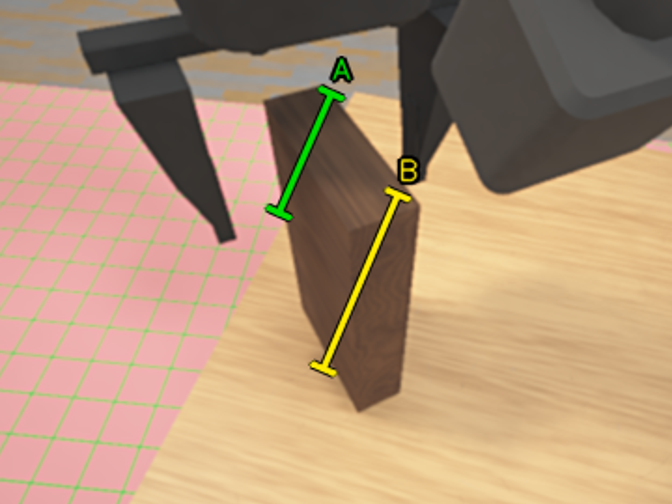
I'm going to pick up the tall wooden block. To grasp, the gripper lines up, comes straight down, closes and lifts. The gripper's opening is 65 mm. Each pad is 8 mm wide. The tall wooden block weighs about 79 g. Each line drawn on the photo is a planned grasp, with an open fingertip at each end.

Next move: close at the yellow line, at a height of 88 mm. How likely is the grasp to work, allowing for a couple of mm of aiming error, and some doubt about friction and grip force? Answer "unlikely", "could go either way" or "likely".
unlikely
